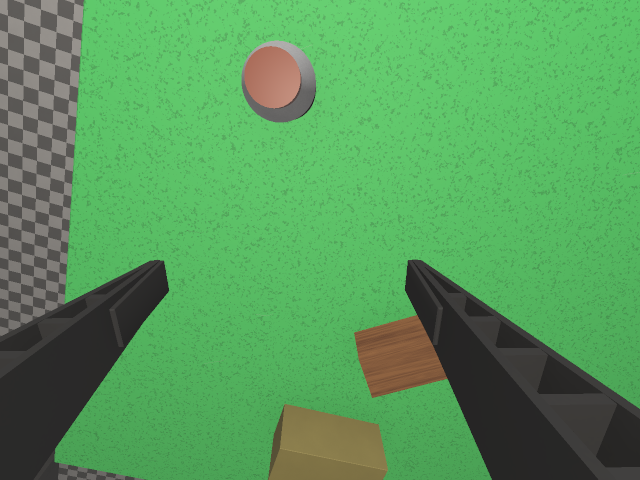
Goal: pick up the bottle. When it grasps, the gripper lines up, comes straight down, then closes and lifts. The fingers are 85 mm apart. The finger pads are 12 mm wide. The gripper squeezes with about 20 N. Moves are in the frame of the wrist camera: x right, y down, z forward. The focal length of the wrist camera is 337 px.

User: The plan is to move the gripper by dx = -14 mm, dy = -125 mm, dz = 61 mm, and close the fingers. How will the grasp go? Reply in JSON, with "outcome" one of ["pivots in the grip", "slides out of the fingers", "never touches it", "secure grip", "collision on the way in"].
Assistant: {"outcome": "never touches it"}

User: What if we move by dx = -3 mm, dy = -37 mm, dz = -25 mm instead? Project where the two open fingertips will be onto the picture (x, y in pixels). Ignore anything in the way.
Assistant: (116, 154) and (417, 155)

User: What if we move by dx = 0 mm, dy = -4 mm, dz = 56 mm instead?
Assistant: (215, 256) and (378, 255)

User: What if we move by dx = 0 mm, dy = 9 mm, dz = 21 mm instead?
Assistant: (190, 291) and (393, 290)

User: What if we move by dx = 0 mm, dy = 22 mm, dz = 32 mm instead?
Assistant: (199, 316) and (387, 315)
